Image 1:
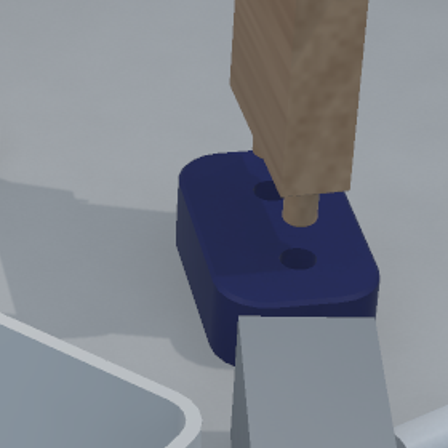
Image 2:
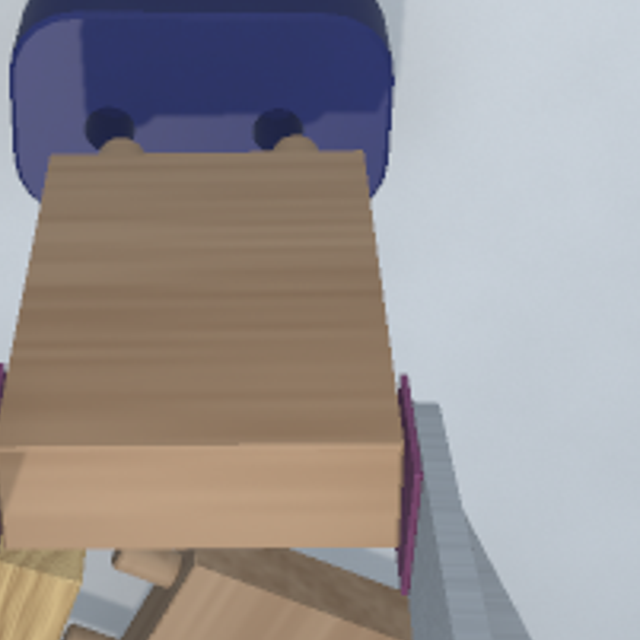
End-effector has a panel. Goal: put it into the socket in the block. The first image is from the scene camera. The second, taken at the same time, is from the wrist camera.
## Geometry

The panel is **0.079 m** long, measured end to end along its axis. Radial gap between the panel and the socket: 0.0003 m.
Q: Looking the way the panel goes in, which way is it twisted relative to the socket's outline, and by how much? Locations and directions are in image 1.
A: Counterclockwise, 1.7°
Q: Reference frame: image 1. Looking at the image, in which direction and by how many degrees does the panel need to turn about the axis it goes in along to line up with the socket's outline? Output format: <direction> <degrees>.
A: clockwise 1.7
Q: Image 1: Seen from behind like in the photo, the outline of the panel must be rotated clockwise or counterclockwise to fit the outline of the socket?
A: clockwise
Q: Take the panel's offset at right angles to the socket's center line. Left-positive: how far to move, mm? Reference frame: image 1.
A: -0.8 mm
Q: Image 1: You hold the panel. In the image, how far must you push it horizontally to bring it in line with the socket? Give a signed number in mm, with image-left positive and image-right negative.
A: -0.8 mm
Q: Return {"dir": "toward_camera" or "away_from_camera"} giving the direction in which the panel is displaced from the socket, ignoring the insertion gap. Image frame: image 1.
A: {"dir": "away_from_camera"}
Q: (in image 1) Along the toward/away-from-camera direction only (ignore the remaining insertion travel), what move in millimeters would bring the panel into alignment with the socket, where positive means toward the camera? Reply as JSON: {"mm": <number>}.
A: {"mm": 2.3}
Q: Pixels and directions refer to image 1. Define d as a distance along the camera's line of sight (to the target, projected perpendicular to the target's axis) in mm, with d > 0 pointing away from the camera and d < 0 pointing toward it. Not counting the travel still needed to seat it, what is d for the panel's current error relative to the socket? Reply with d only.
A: 2.3
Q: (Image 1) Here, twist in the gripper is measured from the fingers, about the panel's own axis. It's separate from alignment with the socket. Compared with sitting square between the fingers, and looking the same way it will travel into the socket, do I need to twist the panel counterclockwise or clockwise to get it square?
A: clockwise
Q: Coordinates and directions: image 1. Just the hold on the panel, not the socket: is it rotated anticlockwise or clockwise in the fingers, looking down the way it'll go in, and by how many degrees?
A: Anticlockwise, 2.7°
